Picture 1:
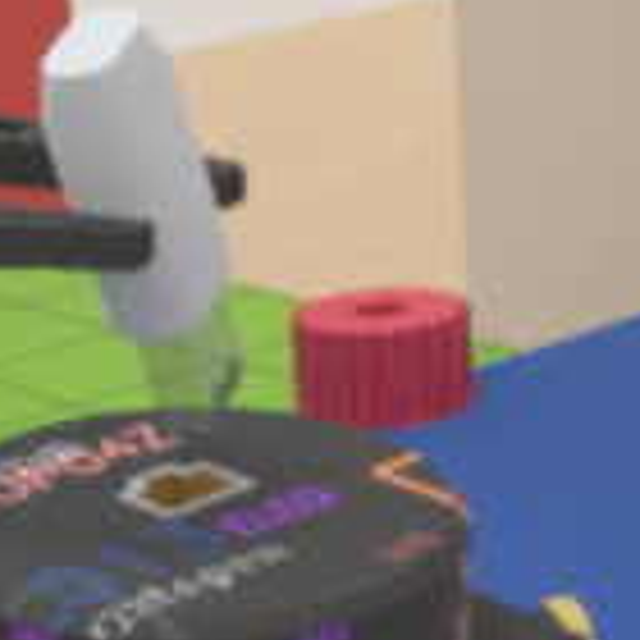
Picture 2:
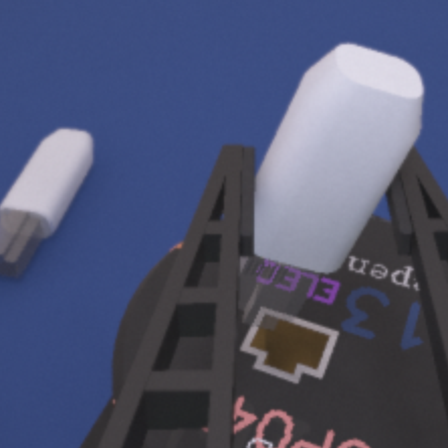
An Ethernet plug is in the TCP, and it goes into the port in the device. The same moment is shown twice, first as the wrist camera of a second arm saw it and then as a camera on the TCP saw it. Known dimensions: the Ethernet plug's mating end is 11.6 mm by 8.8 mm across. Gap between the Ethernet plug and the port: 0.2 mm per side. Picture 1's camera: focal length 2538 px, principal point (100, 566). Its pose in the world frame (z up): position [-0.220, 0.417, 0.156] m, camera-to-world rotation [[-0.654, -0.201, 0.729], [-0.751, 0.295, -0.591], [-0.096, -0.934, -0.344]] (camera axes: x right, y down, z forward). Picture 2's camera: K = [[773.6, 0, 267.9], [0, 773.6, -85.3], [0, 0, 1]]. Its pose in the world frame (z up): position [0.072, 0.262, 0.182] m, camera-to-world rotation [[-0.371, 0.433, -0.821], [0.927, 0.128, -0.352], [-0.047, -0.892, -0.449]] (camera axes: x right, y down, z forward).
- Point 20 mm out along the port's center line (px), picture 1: (184, 329)
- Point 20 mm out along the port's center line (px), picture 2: (290, 248)
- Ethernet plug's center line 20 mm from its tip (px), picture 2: (302, 214)
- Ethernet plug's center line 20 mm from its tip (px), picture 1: (162, 264)
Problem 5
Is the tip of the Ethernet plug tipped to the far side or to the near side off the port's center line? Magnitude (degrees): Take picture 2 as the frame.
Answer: Far side, 6 deg
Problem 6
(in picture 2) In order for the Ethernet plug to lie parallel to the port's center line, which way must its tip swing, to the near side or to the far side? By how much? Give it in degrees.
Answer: Near side, 6 deg
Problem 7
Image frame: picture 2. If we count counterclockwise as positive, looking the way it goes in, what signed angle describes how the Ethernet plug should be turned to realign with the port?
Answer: -22°
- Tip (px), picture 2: (258, 296)
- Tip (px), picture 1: (206, 399)
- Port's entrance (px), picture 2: (290, 341)
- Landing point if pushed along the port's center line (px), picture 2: (259, 339)
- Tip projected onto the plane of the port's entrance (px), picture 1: (206, 474)
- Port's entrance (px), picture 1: (186, 489)
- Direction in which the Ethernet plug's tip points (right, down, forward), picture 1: [0.27, 0.73, 0.63]
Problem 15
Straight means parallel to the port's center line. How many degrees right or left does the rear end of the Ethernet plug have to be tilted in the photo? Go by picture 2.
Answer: 20° left.
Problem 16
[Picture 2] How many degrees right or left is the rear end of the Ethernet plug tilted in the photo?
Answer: 20° right.
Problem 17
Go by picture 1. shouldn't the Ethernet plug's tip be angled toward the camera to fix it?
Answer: yes
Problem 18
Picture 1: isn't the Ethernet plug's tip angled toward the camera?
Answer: no
